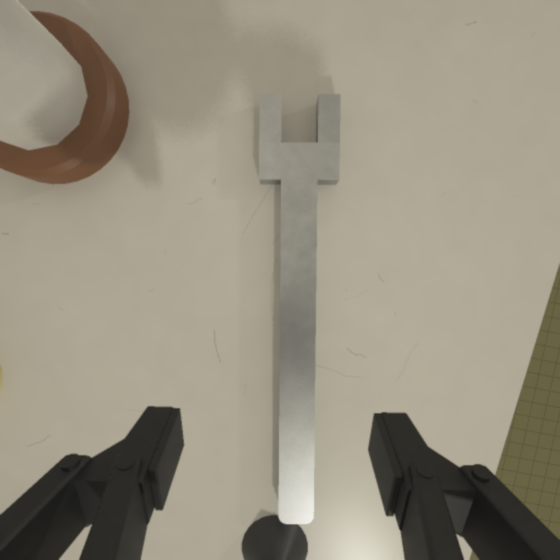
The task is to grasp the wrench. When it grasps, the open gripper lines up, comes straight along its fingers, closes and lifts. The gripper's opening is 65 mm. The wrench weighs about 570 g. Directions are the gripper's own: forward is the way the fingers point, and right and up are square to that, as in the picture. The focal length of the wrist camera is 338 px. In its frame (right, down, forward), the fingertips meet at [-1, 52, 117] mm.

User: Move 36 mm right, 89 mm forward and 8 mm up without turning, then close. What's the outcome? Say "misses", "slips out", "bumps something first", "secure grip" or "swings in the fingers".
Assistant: bumps something first
